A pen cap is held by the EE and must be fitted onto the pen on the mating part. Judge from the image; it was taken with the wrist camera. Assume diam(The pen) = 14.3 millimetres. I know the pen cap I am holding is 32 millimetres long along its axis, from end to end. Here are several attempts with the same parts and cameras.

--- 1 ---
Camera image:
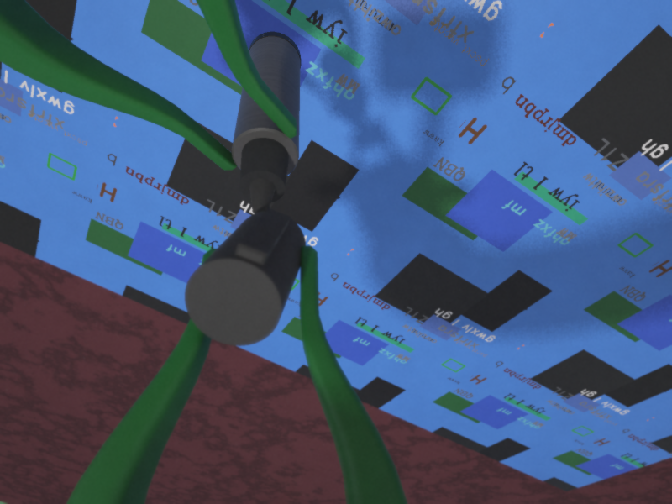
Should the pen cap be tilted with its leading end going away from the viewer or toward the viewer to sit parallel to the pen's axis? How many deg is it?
30 deg toward

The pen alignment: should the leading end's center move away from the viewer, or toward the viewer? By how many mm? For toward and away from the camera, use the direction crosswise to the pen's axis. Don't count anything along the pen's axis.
0.6 mm toward

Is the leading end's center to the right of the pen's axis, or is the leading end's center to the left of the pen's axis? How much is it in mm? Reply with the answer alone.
3.6 mm right

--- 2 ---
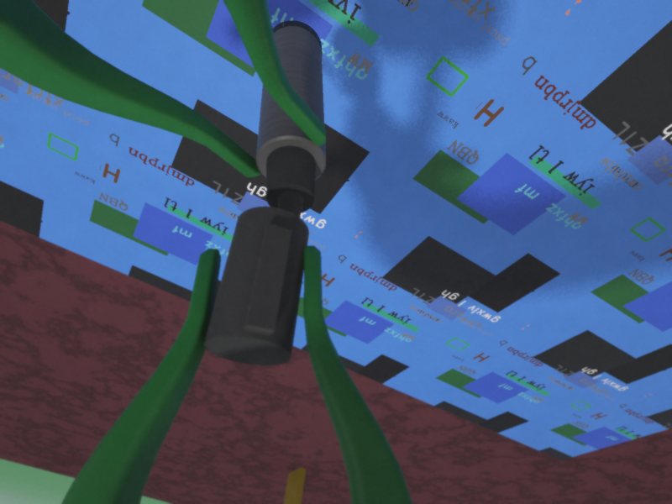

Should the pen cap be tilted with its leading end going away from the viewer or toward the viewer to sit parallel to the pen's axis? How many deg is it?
1 deg away

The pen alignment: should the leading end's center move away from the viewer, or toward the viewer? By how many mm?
2.0 mm away

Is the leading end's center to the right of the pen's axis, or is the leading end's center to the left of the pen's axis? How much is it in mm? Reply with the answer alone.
4.1 mm left

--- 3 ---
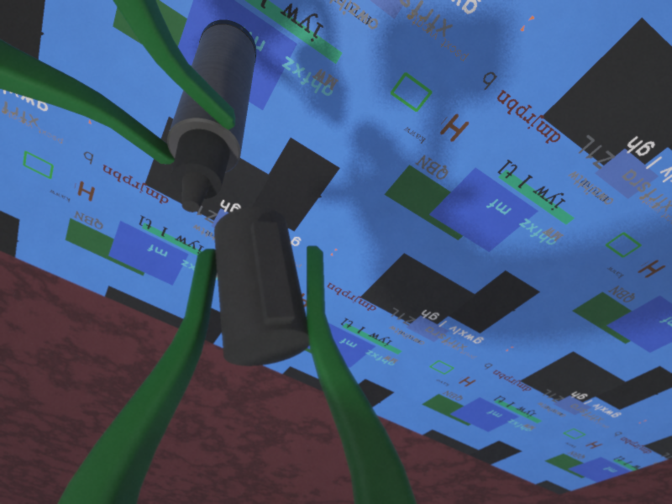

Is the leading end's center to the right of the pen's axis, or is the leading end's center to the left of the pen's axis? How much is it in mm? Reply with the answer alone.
15.4 mm right

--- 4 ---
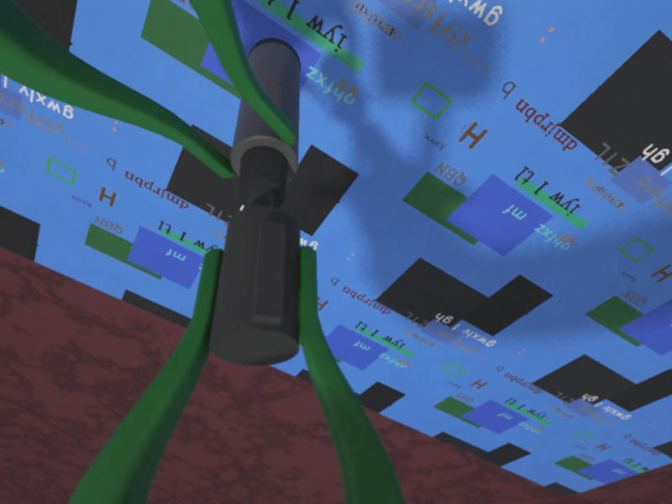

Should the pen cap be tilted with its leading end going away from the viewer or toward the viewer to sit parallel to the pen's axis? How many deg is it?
0 deg

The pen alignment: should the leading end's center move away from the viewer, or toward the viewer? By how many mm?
3.4 mm away

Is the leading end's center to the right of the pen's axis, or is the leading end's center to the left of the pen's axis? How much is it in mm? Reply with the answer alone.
1.6 mm right

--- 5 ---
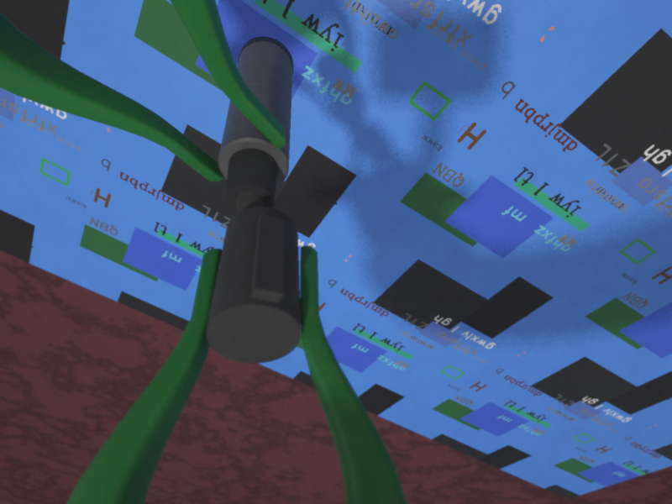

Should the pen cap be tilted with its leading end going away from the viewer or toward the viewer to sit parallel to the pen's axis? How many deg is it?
13 deg toward

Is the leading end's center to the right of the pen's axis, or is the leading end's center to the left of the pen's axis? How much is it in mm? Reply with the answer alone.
4.2 mm right

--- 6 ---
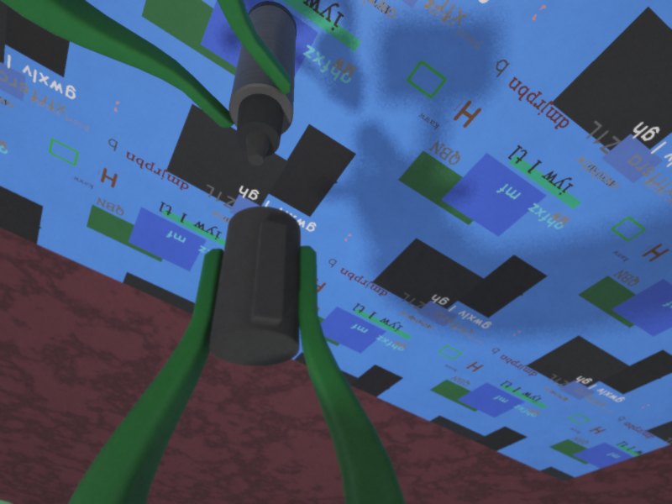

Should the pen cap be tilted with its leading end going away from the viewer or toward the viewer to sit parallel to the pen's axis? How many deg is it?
0 deg

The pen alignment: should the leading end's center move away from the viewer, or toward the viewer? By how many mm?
1.4 mm toward

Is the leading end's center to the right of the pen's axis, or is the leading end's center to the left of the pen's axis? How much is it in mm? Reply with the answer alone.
4.1 mm right

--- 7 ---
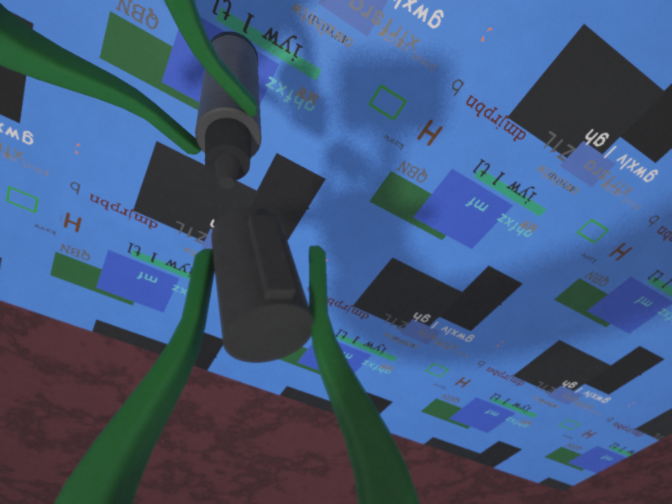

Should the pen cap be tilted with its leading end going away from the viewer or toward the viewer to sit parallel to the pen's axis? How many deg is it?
7 deg toward

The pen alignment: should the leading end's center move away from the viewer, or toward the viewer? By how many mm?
1.5 mm toward

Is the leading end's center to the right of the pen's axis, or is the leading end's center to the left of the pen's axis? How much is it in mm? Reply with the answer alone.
5.8 mm right

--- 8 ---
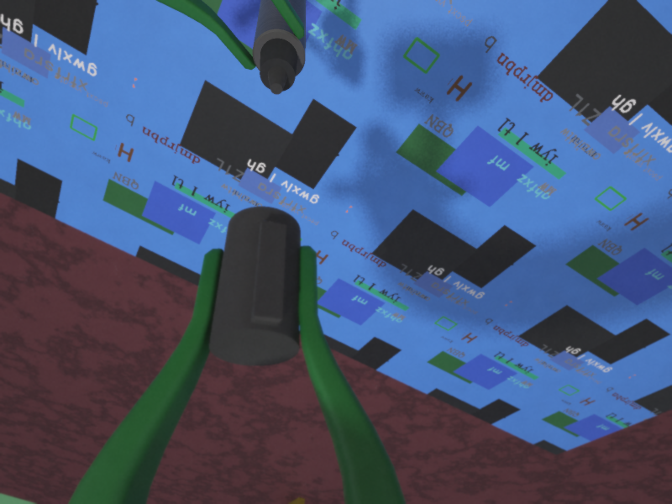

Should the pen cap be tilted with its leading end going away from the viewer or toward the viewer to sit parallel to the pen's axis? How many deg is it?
0 deg

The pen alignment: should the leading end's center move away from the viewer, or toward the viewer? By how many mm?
0.0 mm

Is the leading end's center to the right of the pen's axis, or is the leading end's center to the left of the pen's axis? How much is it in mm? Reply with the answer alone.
0.0 mm
